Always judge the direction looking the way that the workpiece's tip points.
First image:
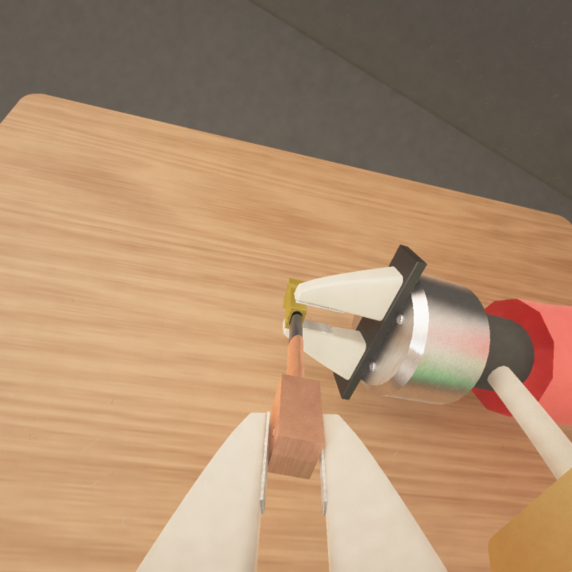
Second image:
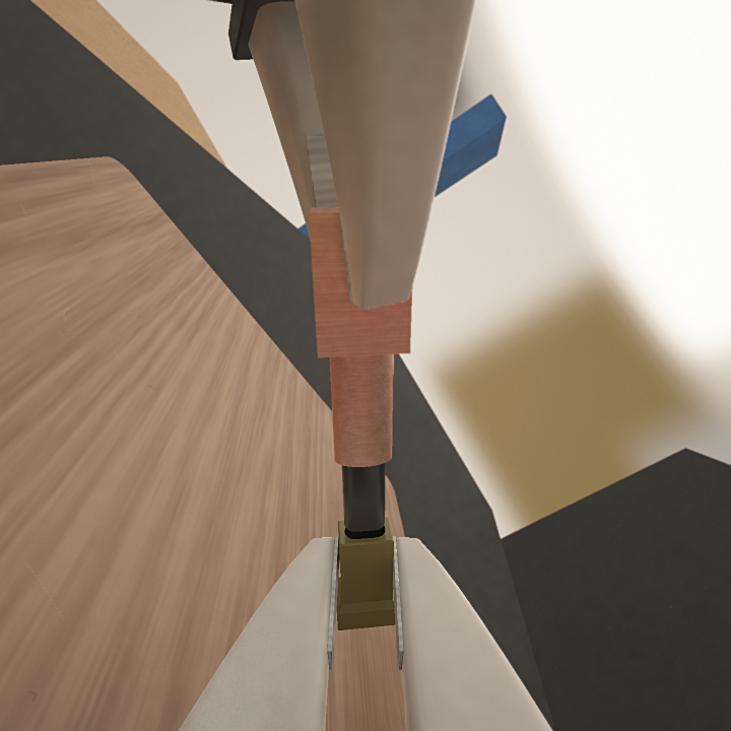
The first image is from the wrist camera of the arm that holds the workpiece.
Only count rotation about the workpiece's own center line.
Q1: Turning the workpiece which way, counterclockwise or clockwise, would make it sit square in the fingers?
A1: counterclockwise

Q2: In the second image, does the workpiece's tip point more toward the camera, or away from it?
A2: away
